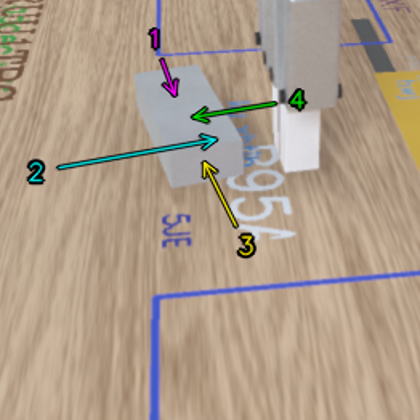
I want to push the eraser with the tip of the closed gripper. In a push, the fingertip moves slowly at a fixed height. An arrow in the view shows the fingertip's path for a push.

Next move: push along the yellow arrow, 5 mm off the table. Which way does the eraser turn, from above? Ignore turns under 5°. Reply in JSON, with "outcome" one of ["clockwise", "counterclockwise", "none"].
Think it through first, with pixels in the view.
The push goes from (236, 226) to (204, 162).
In the view, it goes mostly up.
The center of mass is at (185, 121).
The push's line passes through the center of mass.
Pushing up, through the center of mass, slides it with almost no turn.
Answer: {"outcome": "none"}
